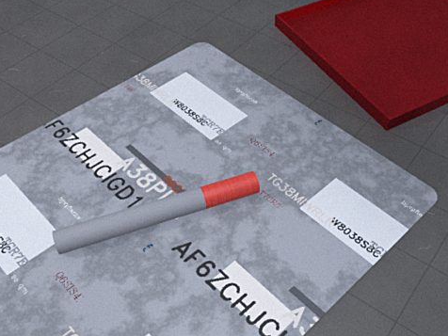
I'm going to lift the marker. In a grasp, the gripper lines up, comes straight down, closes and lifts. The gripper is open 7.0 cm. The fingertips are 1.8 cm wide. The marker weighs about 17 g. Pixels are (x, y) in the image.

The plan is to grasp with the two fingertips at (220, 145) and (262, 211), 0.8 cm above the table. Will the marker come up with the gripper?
Yes
